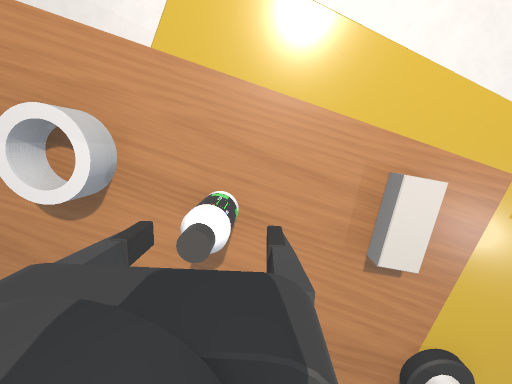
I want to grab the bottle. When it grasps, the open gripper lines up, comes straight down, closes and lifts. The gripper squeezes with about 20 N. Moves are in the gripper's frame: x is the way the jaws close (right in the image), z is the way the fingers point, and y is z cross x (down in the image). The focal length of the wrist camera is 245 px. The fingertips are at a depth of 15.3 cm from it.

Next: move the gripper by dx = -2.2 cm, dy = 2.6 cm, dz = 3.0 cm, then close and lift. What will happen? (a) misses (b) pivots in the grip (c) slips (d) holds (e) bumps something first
a

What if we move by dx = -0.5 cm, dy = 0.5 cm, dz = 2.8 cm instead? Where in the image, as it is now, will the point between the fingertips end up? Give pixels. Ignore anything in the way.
[211, 228]

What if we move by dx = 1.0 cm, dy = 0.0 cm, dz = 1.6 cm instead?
[229, 227]

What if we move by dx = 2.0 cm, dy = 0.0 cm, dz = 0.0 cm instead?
[241, 236]

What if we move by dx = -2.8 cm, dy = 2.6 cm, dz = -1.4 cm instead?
[158, 283]
